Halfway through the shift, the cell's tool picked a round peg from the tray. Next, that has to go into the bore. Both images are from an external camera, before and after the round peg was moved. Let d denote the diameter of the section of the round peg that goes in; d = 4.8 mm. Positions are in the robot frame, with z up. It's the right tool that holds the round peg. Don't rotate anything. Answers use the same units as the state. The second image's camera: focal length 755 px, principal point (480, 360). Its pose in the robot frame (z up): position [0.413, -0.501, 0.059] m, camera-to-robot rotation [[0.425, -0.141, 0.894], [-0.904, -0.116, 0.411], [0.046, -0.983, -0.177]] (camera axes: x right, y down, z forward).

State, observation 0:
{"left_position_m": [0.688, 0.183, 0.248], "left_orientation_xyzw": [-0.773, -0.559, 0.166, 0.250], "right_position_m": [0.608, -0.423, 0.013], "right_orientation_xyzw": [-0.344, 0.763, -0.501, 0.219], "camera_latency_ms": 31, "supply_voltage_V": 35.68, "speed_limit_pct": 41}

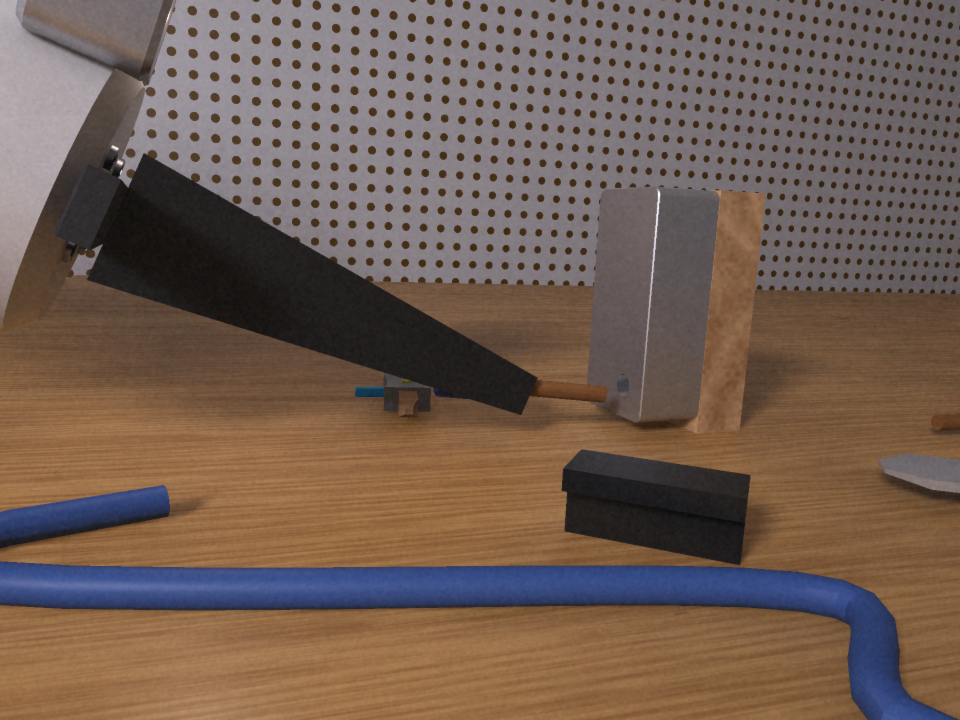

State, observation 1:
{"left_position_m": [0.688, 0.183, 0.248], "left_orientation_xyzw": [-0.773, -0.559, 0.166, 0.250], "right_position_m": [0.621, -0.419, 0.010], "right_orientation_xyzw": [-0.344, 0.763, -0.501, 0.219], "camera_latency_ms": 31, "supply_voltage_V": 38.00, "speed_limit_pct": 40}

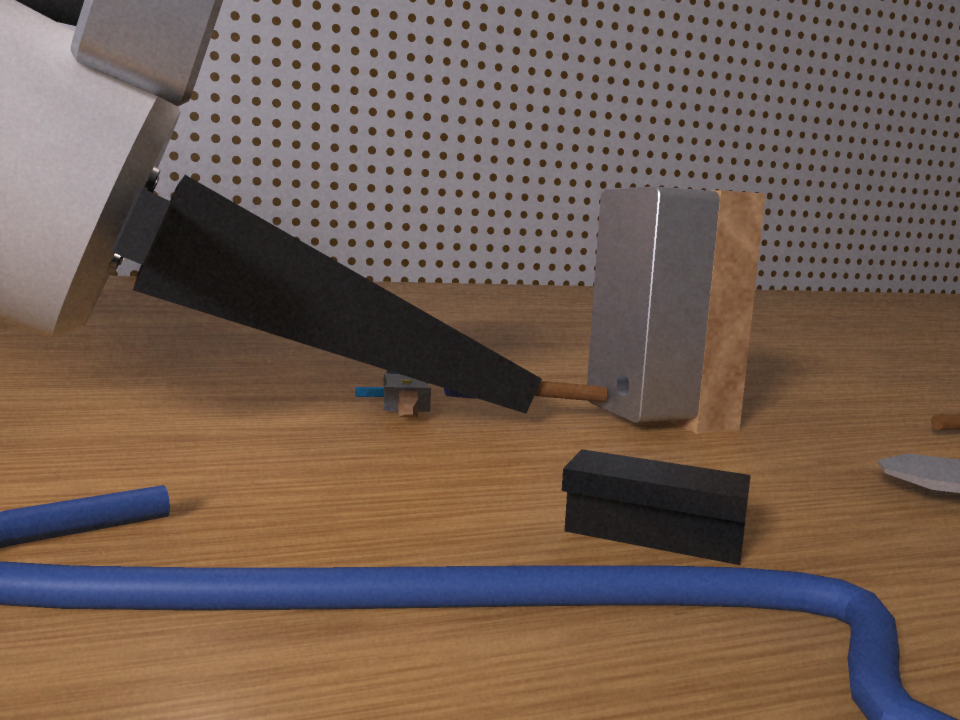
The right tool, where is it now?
[0.621, -0.419, 0.010]
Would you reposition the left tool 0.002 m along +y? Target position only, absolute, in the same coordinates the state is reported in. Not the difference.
[0.688, 0.185, 0.248]
